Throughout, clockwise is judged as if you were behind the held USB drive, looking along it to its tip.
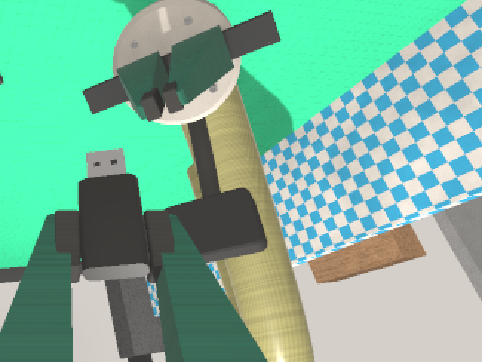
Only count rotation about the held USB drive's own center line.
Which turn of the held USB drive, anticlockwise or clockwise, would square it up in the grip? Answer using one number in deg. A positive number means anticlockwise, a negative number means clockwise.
-11
